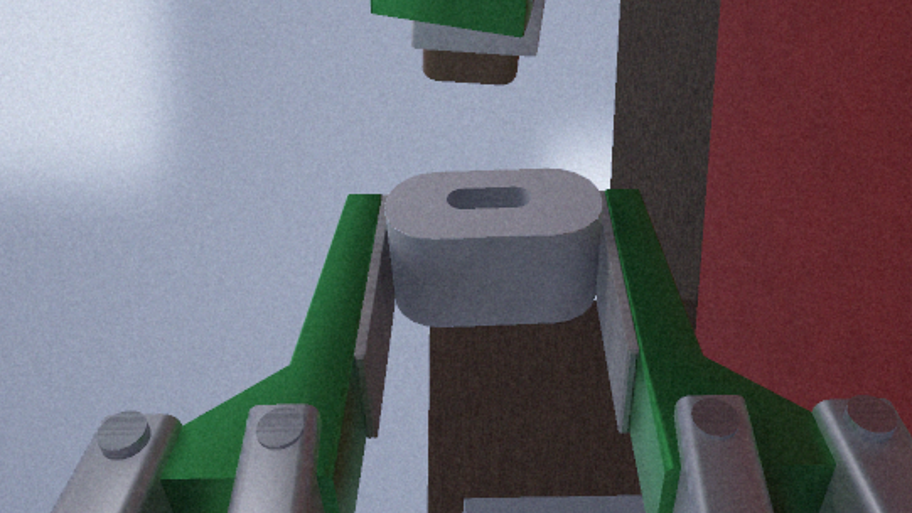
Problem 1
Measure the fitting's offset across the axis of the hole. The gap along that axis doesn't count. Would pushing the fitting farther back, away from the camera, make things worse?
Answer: No
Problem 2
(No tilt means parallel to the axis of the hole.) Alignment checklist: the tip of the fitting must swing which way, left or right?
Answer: right
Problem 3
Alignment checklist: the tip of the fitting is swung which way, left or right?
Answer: left
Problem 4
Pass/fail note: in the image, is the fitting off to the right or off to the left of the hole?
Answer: Off to the left
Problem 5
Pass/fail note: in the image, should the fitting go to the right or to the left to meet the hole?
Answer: To the right
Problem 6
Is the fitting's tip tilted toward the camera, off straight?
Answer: No.
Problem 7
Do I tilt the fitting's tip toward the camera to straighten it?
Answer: Yes.
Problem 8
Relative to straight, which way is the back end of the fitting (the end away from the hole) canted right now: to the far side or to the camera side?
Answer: Camera side
